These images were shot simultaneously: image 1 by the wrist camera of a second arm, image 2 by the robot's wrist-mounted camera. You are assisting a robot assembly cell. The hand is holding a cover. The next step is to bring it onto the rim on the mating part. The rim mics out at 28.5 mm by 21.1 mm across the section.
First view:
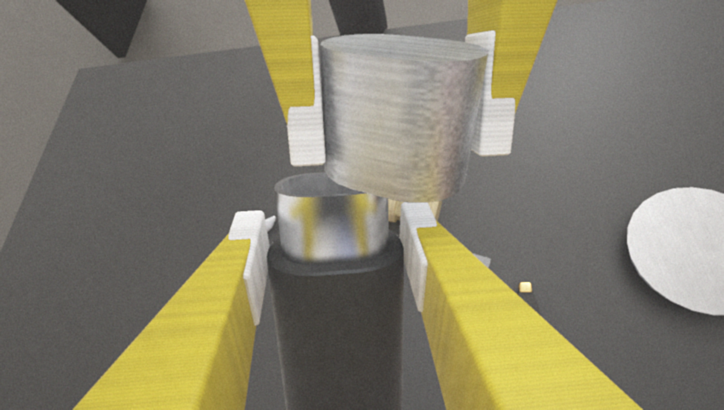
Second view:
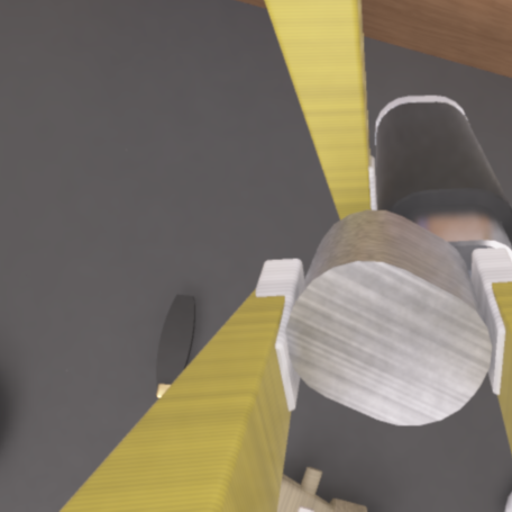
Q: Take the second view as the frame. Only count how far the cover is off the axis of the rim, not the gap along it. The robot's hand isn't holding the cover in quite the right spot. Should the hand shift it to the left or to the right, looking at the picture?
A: It should shift it to the right.

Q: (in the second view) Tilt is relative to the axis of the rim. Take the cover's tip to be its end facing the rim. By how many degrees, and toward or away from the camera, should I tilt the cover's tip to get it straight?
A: 12 degrees, toward the camera.

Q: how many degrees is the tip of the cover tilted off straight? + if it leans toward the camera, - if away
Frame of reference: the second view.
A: -12°

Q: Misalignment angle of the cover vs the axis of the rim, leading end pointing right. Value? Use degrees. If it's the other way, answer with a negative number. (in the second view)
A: +1

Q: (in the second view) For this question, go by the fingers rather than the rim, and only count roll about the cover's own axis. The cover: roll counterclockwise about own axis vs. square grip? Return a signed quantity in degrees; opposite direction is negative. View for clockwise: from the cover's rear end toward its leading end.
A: -32

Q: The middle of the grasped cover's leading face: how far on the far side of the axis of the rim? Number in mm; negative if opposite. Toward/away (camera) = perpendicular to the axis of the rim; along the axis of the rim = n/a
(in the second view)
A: -5.9

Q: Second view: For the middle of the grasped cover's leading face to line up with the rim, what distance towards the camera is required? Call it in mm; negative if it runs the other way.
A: -5.9

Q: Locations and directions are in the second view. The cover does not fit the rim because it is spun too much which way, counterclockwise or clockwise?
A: clockwise

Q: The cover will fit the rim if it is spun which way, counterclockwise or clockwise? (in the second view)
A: counterclockwise
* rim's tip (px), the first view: (331, 182)
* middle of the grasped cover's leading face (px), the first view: (393, 170)
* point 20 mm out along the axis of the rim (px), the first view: (326, 101)
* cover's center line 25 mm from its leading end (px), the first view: (401, 63)
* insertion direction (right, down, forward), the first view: [0.03, 0.94, 0.35]
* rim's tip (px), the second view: (458, 280)
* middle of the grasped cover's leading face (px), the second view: (392, 278)
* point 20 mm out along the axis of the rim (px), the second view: (473, 339)
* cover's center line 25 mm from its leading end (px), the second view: (390, 337)
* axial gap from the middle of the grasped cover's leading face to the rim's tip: 3.4 mm
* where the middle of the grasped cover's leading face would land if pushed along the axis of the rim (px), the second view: (391, 269)
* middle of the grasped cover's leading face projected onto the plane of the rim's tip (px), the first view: (393, 184)
